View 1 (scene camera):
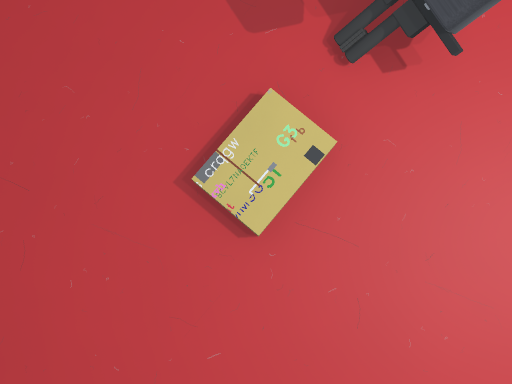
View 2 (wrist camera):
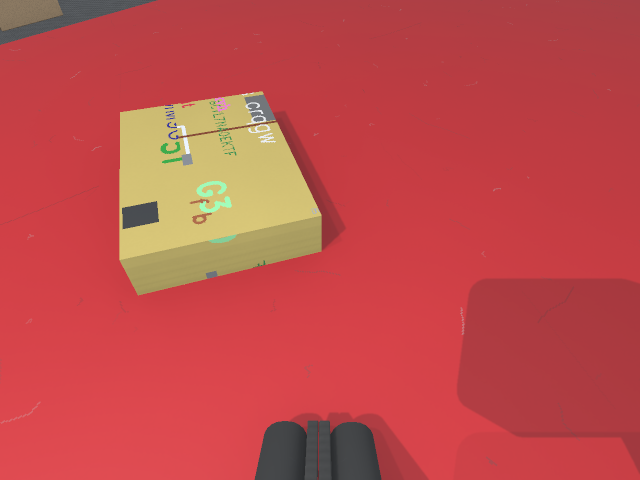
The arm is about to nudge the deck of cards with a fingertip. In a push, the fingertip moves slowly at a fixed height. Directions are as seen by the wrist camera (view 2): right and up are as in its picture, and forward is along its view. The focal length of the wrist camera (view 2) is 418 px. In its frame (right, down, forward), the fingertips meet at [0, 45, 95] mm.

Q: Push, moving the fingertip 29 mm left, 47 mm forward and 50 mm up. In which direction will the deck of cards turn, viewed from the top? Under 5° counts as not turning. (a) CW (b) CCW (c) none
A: c

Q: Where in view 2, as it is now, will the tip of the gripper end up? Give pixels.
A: [233, 224]

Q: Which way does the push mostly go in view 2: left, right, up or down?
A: up

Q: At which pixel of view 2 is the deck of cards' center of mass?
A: [211, 175]

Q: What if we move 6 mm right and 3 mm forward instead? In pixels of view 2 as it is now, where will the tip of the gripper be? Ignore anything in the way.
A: [343, 431]

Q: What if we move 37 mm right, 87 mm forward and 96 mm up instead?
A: [403, 122]

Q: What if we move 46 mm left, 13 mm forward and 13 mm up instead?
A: [141, 364]

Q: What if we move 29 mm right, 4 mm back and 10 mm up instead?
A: [453, 397]
